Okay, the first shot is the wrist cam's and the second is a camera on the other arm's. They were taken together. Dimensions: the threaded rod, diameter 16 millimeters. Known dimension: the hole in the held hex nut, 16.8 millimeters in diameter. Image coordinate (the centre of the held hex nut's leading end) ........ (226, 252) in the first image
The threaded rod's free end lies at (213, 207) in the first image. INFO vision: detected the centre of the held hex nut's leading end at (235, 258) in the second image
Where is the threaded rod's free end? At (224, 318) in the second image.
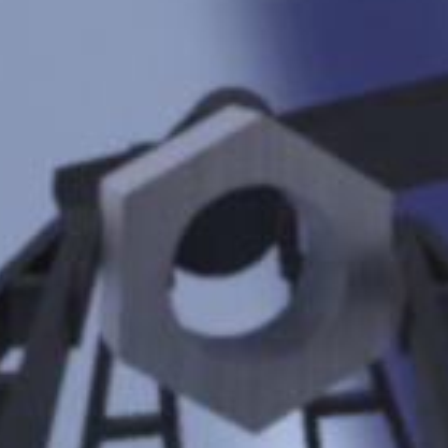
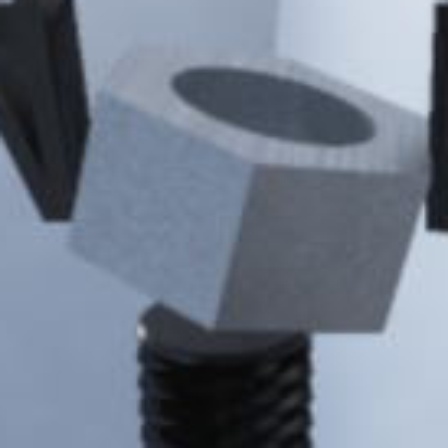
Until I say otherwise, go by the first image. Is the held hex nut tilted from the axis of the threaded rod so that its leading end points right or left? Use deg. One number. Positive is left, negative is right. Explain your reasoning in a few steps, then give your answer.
Leading end at (226, 252)
10 mm back along its center line: (249, 268)
If it were straight, that would be at (224, 267)
The difference has a component of 25.8 px right
At about 10.6 px/mm, that's 25.8 / 10.6 = 2.4 mm
Its tail end leans asin(2.4 / 10) = 14° that way, so its leading end points left
So: 14
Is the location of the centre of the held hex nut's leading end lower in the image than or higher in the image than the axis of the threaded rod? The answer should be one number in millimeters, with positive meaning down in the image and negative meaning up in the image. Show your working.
Leading end at (226, 252), threaded rod at (213, 207)
Gap along the axis ≈ 7.1 mm
Pushed straight on, it lands at (227, 242)
Its miss has a component of 35.0 px down in the image
Scale that way ≈ 9.45 px/mm
Offset = 35.0 / 9.45 = 3.7 mm
So: 3.7
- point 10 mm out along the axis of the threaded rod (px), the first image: (210, 219)
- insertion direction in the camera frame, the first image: [-0.02, 0.03, 1.00]
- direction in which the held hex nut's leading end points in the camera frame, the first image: [-0.26, 0.02, 0.97]
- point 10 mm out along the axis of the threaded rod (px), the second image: (221, 209)
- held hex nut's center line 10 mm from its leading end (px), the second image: (263, 146)
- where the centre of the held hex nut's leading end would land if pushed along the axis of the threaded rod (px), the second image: (237, 336)
